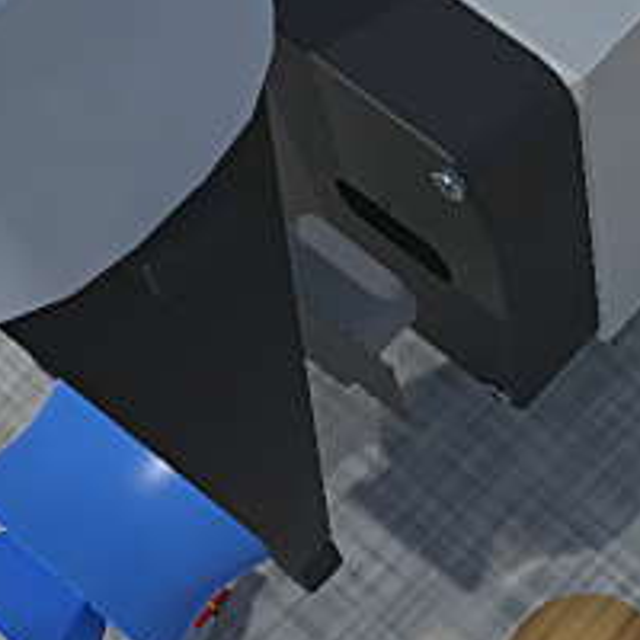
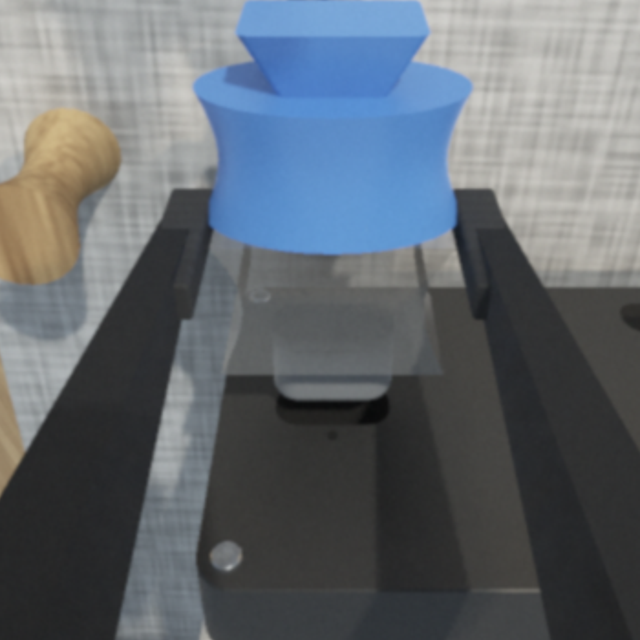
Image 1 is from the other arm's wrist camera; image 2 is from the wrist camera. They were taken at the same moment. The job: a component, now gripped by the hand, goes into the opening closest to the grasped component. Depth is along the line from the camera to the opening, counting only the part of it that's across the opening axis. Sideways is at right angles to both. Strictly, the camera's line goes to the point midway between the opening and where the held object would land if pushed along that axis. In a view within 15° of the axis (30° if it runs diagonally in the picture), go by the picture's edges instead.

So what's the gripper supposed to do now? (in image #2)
It's lined up and straight, so guide it straight in.
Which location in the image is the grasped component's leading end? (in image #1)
(363, 261)
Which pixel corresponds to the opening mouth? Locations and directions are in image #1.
(393, 230)
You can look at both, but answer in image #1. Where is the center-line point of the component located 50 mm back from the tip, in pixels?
(133, 497)
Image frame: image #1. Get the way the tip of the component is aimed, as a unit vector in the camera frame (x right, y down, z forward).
[0.65, -0.73, 0.22]
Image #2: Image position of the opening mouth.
(332, 404)
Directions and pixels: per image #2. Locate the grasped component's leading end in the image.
(332, 381)
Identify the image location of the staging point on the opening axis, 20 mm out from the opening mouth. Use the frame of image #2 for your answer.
(332, 332)
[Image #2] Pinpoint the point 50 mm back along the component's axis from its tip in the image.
(332, 169)
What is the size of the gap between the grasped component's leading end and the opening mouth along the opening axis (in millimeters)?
6.9 mm
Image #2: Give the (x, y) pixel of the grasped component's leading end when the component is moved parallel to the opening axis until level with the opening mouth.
(332, 404)
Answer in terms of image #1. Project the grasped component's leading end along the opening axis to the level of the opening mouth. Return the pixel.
(393, 230)
